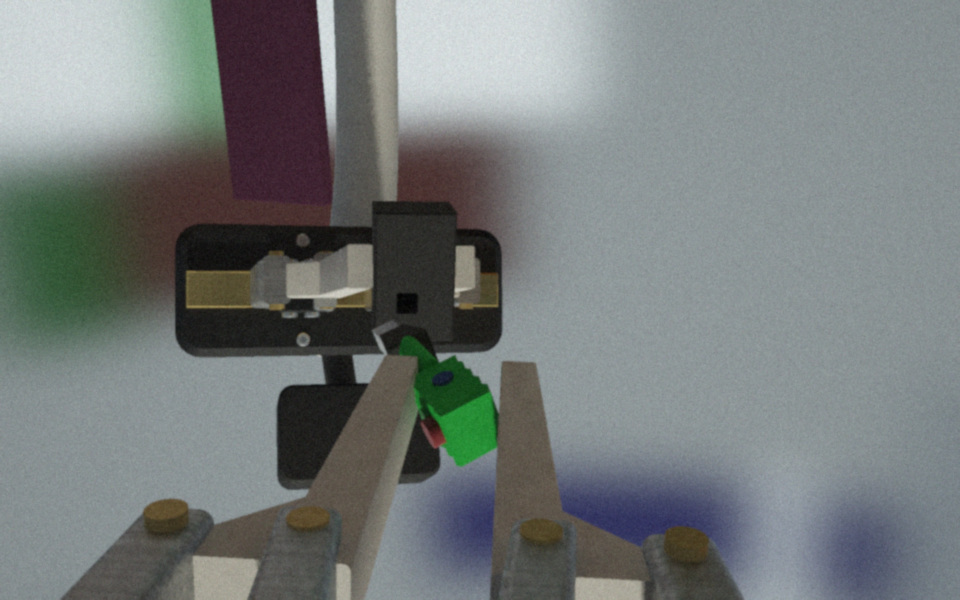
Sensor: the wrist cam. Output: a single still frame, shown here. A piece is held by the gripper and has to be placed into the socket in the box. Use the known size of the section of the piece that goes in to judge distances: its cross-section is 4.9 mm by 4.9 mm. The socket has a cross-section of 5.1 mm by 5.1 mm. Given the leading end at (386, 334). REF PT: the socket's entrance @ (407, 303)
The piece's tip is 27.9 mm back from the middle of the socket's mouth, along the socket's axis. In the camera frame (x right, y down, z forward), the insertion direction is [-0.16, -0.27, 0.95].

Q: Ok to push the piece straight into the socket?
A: Not yet. Swing the piece's back end 13 degrees left and 4 degrees to the near side, pivoting on its leading end. Twist it 22 degrees clockwise, as seen from its back end. Move the piece 5.9 mm right and 2.9 mm to the far side. Then push it straight in.
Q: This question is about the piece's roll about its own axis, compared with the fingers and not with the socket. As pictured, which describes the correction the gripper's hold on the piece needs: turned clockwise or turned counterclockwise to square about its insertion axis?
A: It needs to be turned clockwise.
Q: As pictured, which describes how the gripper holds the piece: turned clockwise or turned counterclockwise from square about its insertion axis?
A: It's held turned counterclockwise from square.
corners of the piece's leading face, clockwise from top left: (371, 329), (393, 319), (401, 339), (380, 349)
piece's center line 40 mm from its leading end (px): (456, 409)
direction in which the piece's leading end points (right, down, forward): [-0.38, -0.27, 0.88]
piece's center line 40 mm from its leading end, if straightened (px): (400, 410)
